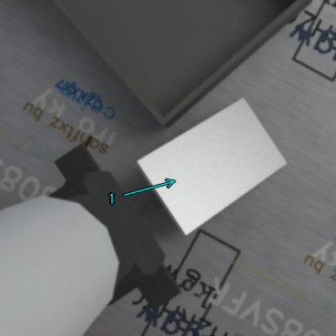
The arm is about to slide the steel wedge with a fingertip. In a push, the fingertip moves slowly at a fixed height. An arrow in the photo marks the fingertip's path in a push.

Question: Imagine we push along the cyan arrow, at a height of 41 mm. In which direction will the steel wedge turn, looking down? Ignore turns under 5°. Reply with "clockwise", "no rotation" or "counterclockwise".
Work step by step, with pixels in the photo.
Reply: The push goes from (123, 195) to (174, 181).
In the photo, it goes mostly right.
The center of mass is at (200, 172).
The push's line passes through the center of mass.
Pushing right, through the center of mass, slides it with almost no turn.
Answer: no rotation
